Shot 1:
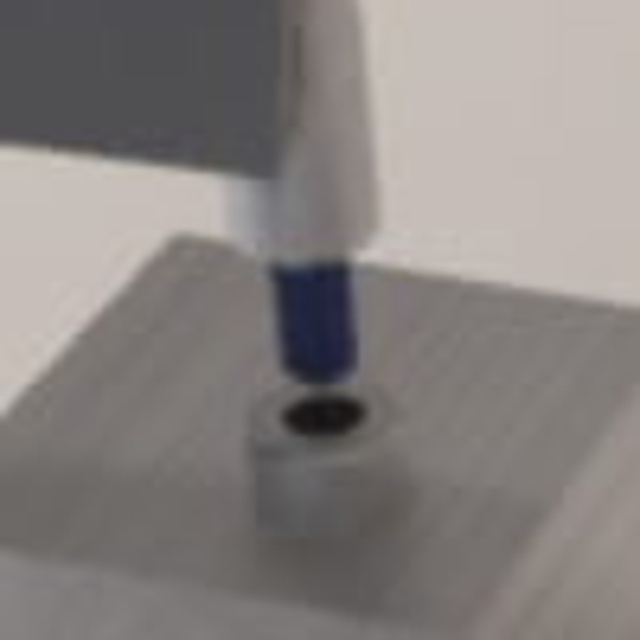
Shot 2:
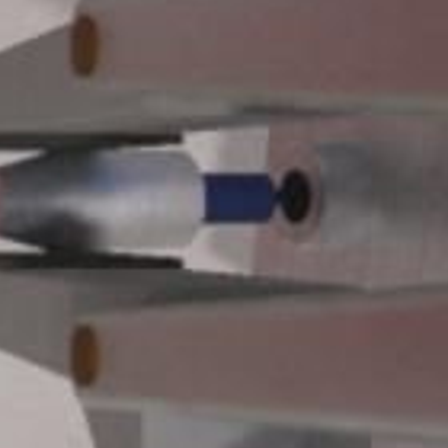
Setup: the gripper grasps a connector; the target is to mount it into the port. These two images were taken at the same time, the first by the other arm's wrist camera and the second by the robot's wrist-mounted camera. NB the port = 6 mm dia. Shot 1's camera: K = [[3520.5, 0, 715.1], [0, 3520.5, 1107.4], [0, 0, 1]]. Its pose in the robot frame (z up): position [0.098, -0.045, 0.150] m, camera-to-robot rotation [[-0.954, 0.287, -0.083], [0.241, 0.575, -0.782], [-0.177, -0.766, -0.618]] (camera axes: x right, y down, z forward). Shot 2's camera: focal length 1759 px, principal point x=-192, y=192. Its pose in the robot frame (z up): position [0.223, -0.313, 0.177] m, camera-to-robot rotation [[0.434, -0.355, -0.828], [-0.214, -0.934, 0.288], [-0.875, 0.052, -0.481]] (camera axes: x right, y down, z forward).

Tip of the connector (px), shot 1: x=320, y=372
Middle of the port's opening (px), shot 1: x=324, y=415
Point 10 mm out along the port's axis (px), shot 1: x=310, y=286
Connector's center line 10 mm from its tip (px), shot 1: x=306, y=240
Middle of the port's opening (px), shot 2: x=295, y=196
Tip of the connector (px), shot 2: x=268, y=197
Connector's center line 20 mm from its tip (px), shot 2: x=102, y=200
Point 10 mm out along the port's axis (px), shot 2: x=214, y=197
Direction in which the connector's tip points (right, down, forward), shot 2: [0.94, -0.01, 0.33]
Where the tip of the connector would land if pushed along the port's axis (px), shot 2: x=295, y=197
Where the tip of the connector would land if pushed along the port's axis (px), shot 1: x=325, y=415
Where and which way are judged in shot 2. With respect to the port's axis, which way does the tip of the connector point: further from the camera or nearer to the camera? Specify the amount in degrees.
0.0°
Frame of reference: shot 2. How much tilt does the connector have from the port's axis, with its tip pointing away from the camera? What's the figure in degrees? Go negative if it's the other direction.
0.0
